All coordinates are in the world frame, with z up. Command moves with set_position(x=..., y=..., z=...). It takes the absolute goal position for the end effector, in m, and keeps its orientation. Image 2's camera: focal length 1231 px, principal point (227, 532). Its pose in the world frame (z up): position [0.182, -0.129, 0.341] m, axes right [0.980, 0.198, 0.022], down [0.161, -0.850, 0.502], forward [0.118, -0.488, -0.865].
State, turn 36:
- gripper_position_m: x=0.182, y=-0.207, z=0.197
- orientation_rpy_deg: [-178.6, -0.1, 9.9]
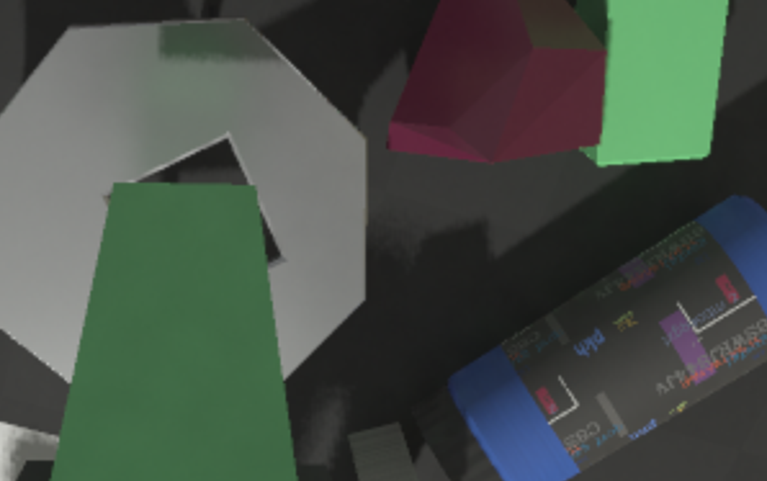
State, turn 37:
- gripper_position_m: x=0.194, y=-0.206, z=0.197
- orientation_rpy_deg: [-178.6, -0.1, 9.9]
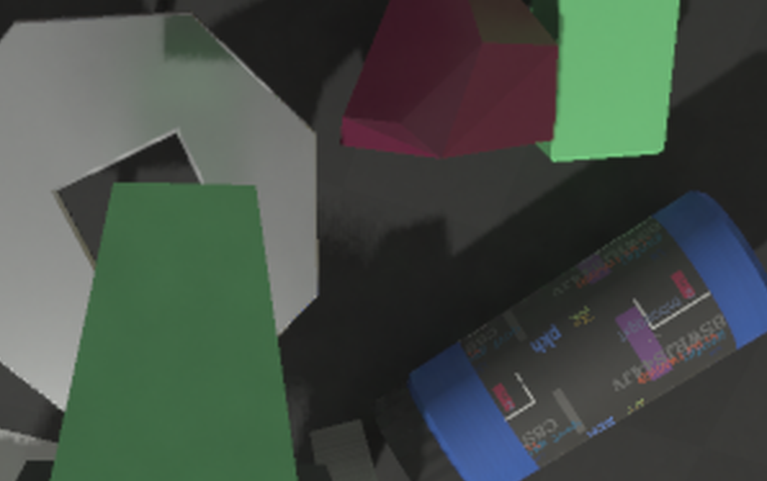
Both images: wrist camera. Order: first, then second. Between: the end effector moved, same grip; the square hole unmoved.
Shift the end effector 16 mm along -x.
set_position(x=0.178, y=-0.206, z=0.197)

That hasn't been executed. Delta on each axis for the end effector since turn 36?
x=0.012, y=0.001, z=0.000

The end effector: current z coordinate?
0.197
